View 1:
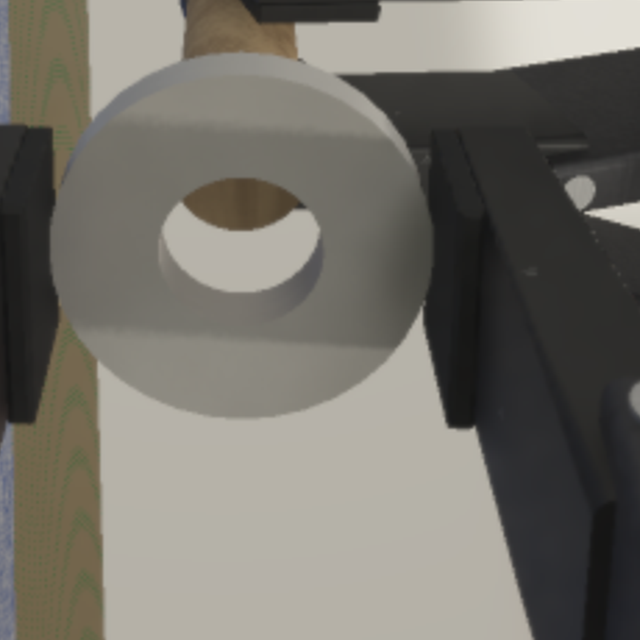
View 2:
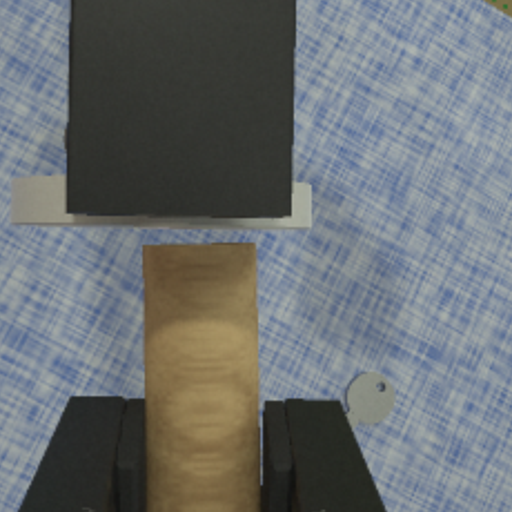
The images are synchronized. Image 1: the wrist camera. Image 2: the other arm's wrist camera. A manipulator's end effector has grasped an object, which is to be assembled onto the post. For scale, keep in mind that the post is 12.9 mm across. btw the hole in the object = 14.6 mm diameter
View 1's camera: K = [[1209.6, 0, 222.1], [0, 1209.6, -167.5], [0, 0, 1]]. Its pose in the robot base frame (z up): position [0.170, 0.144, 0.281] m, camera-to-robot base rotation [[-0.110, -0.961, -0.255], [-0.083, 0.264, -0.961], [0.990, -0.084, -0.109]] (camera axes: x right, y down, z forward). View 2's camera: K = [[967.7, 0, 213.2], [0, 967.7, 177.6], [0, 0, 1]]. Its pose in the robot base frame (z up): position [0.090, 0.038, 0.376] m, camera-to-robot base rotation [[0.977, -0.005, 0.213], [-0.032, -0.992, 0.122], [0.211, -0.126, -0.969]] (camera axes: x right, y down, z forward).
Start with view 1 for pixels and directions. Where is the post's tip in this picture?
(240, 169)

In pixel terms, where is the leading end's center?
(241, 222)

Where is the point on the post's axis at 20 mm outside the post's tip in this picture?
(241, 307)

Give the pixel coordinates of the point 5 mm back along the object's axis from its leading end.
(240, 252)

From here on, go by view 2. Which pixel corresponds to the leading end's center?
(161, 228)

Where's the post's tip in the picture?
(199, 244)

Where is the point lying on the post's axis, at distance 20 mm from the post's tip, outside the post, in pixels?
(196, 69)

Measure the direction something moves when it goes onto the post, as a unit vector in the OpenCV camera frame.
[0.02, 1.00, -0.05]

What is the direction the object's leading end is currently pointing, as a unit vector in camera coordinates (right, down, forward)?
[-0.02, 1.00, -0.06]

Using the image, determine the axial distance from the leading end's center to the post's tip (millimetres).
1.9

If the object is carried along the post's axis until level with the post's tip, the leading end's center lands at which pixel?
(161, 244)

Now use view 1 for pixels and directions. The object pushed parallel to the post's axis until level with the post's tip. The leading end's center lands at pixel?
(240, 210)

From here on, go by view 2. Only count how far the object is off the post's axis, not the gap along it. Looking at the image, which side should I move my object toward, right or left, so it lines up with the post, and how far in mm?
Right, 4.3 mm

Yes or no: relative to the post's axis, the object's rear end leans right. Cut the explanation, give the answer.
Yes

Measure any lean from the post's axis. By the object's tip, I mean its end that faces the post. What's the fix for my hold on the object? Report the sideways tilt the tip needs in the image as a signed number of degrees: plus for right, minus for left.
2°

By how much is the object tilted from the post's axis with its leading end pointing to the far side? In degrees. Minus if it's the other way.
0
